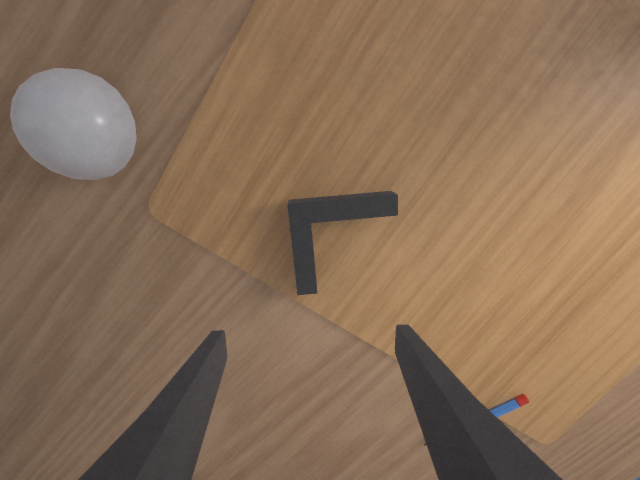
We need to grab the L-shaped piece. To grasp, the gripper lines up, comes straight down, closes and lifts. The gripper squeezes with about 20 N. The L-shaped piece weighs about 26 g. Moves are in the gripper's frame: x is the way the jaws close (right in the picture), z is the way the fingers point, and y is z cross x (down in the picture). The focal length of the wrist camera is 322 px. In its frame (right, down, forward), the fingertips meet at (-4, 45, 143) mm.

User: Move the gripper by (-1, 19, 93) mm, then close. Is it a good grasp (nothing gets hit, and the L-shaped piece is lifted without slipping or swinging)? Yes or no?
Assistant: Yes

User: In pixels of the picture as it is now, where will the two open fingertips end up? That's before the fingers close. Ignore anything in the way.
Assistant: (257, 290) and (359, 288)
